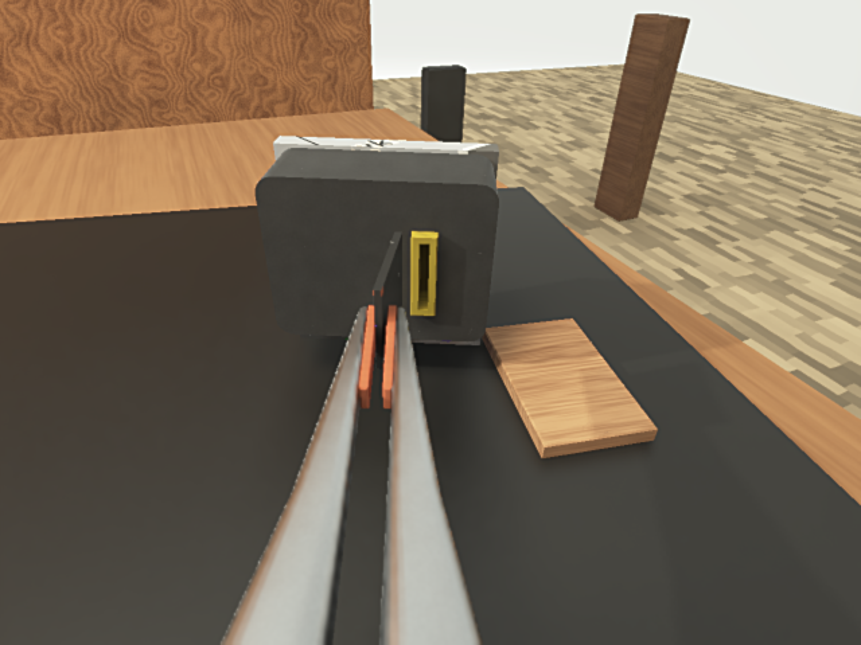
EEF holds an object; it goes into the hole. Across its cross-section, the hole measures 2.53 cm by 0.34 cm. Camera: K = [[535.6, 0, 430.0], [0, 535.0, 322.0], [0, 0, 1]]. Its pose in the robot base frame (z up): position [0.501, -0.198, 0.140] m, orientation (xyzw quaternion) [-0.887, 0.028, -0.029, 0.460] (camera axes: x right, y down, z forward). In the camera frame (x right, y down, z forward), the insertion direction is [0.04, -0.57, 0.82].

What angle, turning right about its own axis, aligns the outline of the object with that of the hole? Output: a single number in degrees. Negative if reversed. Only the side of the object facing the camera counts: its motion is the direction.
0
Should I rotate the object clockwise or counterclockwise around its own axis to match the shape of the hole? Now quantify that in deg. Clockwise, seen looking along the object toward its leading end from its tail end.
0 degrees
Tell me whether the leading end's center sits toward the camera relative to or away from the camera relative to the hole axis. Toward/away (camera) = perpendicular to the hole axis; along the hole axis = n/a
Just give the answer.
Toward
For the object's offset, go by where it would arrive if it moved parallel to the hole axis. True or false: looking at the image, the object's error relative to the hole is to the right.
False
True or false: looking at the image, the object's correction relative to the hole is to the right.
True
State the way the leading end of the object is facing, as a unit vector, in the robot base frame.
[0.18, 0.98, -0.01]
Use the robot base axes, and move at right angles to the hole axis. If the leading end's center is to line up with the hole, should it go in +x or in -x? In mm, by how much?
6.8 mm +x
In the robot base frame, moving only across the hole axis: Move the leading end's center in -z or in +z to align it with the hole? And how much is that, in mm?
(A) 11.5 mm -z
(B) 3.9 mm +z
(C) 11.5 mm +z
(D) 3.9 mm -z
A
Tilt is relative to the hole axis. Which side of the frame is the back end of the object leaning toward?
Left
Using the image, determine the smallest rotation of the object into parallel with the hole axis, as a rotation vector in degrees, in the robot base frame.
[0, 0, 4]
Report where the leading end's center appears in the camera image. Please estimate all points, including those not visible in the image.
(398, 268)
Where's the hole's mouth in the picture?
(423, 278)
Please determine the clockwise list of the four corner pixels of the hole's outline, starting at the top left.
(418, 243), (429, 244), (427, 310), (417, 310)
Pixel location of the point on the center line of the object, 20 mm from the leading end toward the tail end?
(387, 305)
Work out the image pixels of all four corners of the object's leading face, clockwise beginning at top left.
(395, 231), (402, 231), (402, 303), (395, 302)
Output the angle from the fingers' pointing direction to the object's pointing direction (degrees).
8
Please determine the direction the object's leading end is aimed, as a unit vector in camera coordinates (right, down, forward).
[0.11, -0.56, 0.82]
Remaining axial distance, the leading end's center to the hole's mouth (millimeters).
14.5 mm
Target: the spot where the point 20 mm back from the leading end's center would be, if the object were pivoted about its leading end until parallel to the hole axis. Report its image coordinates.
(392, 305)
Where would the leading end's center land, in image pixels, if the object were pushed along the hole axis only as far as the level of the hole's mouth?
(402, 246)
